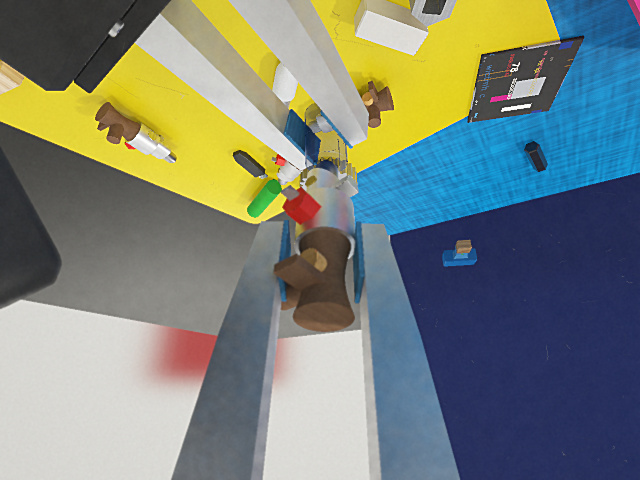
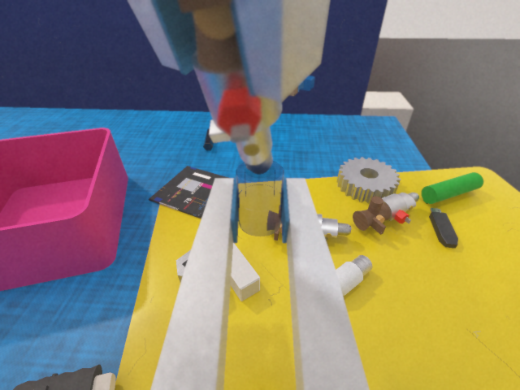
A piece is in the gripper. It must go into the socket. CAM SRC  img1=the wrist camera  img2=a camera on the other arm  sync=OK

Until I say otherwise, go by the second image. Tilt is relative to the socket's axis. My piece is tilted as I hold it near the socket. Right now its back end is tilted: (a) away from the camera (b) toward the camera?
b
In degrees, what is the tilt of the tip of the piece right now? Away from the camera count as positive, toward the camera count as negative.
+17°
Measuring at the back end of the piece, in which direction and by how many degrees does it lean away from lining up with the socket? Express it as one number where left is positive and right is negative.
+9°
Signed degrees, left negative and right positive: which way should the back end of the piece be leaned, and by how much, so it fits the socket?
+9°
